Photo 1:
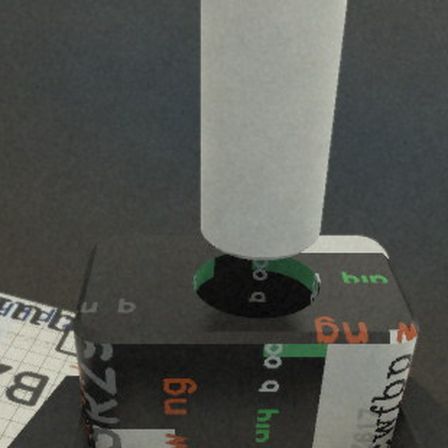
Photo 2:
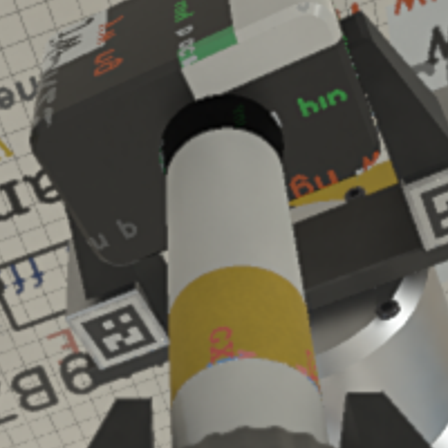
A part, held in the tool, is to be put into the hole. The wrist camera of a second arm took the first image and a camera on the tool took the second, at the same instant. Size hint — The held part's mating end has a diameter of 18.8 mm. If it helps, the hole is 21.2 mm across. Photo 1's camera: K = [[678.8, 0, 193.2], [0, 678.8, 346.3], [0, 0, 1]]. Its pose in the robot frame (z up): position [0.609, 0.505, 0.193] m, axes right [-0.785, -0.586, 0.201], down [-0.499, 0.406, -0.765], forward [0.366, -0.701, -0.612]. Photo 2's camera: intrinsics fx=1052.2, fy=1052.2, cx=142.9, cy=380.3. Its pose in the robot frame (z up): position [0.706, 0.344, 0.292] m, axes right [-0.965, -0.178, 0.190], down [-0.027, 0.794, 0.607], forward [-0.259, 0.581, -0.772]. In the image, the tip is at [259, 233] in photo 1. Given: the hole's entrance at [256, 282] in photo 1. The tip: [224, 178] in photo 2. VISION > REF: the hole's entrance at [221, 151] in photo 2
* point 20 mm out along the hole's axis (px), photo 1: [263, 168]
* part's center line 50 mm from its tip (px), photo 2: [243, 385]
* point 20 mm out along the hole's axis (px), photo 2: [228, 217]
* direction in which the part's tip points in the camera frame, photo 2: [0.01, -0.67, 0.74]
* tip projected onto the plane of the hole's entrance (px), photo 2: [221, 149]
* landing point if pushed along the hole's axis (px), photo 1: [256, 281]
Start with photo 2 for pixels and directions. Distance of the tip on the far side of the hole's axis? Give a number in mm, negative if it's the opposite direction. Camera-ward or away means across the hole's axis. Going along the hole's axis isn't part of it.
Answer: -0.3
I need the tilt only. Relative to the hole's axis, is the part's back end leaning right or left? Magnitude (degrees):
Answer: 0°
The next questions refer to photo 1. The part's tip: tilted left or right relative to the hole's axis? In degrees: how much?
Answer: 0°
